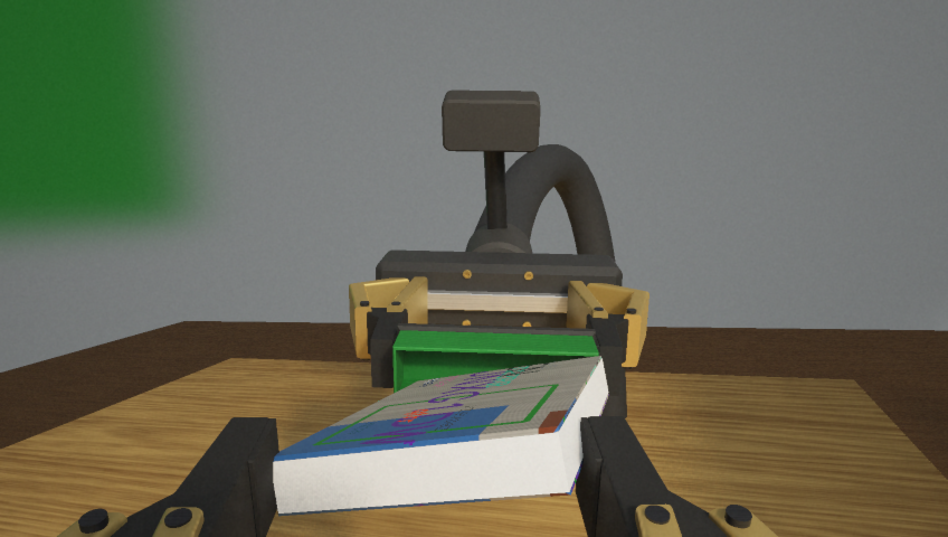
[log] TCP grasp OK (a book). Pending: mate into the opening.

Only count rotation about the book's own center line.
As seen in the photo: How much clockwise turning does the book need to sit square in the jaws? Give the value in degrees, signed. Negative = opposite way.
11
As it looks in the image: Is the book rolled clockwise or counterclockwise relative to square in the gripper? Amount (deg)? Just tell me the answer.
11° counterclockwise
